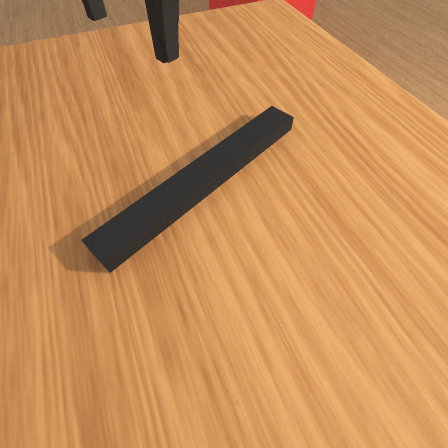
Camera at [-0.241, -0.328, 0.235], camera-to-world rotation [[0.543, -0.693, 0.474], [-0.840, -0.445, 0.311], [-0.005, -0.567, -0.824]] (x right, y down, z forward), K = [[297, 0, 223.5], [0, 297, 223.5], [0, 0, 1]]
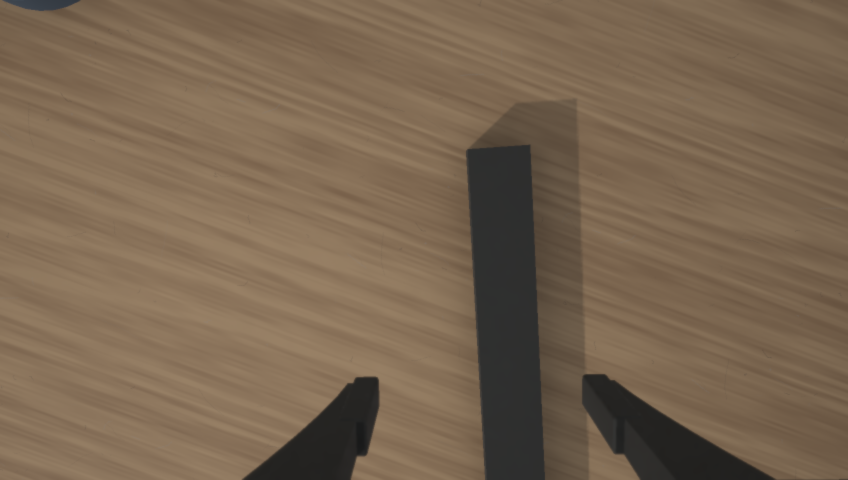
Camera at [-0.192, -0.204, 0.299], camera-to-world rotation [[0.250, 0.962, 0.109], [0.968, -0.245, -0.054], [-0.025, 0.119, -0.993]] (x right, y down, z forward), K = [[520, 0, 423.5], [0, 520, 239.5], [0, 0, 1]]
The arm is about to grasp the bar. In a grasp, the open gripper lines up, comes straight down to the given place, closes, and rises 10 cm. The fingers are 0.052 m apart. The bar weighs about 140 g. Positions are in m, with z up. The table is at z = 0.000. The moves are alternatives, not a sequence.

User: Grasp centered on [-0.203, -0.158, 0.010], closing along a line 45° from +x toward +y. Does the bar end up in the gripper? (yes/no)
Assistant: no

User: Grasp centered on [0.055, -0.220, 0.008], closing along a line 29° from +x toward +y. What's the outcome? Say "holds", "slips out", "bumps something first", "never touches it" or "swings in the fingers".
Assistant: slips out

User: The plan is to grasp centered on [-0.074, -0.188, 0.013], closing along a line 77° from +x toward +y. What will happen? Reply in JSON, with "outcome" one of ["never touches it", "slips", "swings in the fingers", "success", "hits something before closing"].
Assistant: {"outcome": "success"}

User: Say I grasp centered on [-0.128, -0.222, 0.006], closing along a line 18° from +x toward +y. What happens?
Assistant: The fingers miss it, and close on air.

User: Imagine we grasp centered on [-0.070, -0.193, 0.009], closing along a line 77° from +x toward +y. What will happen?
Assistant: It's held firmly, and lifts cleanly.

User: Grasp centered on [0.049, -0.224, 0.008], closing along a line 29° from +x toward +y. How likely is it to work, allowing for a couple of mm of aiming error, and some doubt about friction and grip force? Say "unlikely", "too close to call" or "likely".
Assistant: unlikely

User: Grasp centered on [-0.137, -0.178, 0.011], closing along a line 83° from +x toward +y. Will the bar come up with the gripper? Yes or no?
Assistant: Yes

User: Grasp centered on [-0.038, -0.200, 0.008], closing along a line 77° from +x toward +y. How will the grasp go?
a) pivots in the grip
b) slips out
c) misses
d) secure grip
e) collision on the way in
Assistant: d

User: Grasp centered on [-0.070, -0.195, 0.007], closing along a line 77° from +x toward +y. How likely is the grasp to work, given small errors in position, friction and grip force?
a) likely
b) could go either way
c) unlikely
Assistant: a

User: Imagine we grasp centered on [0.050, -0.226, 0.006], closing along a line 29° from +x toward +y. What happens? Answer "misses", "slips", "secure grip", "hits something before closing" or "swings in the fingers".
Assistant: slips

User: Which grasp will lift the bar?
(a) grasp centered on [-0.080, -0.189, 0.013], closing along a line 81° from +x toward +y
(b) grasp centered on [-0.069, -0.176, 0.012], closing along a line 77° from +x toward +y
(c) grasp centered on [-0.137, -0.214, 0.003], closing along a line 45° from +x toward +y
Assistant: (a)
